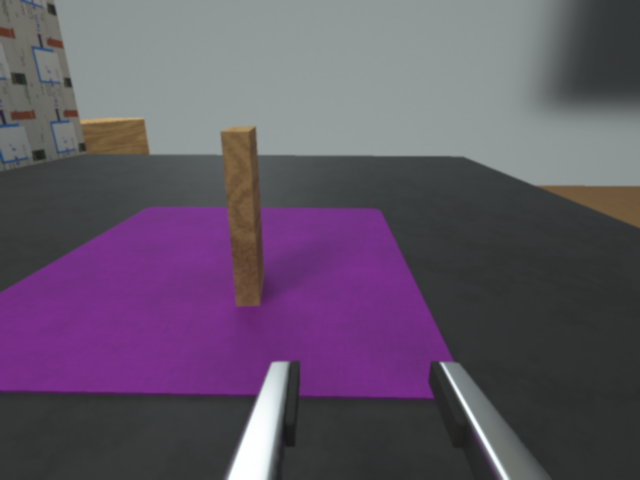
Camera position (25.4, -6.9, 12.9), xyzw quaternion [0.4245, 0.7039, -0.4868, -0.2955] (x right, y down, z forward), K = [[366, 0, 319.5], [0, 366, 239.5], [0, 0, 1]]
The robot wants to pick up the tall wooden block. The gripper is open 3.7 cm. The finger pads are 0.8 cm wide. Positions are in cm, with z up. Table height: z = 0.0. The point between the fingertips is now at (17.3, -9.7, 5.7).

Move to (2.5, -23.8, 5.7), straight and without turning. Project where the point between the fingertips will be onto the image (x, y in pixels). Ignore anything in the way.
(265, 199)

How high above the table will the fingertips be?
5.7 cm

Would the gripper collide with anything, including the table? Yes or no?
Yes
